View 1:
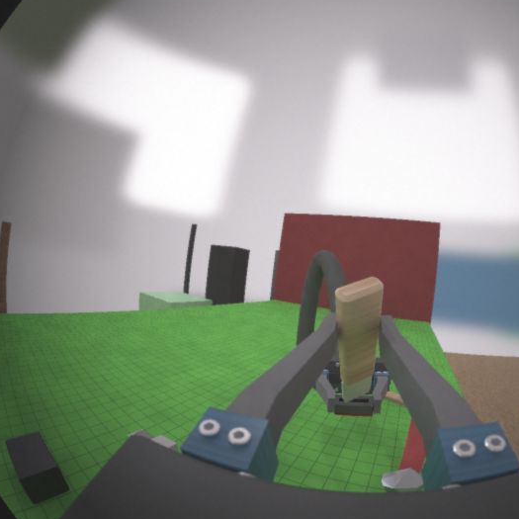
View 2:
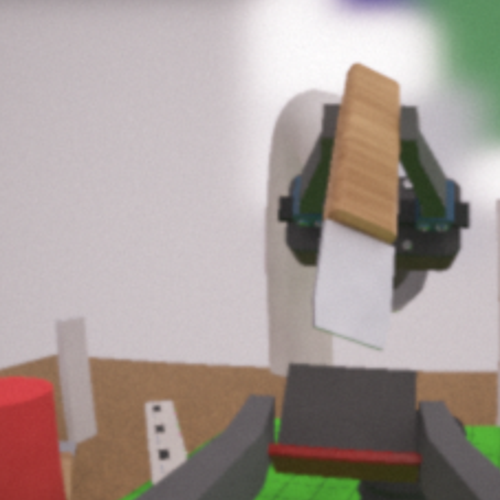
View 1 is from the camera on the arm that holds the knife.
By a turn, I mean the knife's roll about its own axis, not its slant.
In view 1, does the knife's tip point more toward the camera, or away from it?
Away
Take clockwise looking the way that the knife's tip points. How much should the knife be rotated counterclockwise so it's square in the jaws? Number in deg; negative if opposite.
-31
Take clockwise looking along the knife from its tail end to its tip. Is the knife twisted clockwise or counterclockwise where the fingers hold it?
Counterclockwise
